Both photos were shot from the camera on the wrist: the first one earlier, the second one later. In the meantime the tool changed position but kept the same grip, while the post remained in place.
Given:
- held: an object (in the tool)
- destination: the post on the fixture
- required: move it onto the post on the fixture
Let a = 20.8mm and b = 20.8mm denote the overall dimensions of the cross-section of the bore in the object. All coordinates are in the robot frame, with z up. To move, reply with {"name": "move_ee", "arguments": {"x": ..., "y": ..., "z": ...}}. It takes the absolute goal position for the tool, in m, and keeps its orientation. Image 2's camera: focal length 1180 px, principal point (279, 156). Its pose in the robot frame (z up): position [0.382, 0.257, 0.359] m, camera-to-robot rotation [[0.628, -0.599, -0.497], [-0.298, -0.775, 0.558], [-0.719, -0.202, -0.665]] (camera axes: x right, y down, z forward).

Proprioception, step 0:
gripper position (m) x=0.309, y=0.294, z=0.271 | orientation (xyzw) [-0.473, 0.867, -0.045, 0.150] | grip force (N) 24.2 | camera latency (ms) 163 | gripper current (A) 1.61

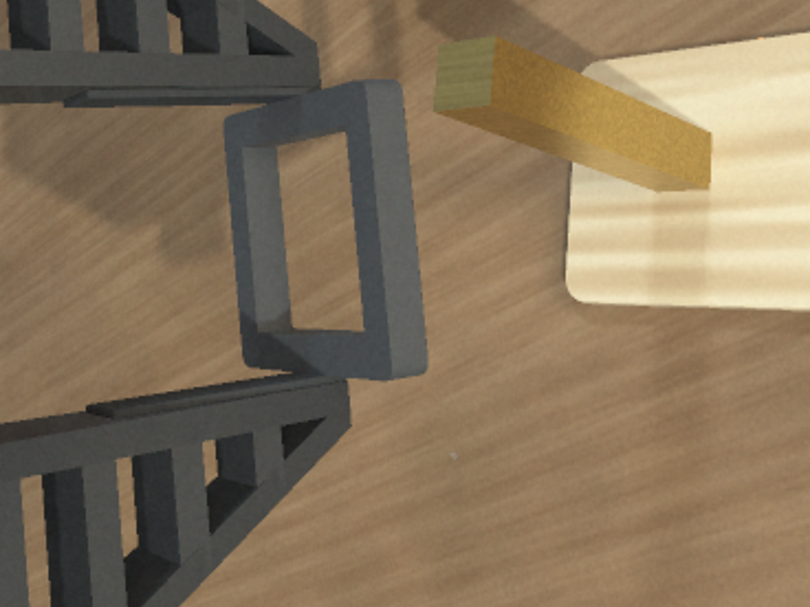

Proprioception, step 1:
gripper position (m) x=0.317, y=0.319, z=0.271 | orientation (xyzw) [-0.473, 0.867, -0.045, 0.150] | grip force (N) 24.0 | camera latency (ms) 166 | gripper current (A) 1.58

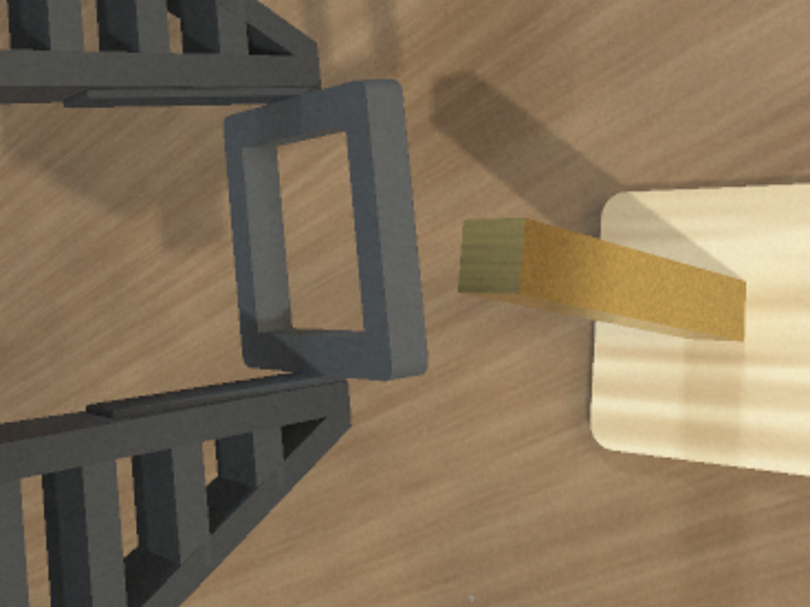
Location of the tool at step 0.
x=0.309, y=0.294, z=0.271
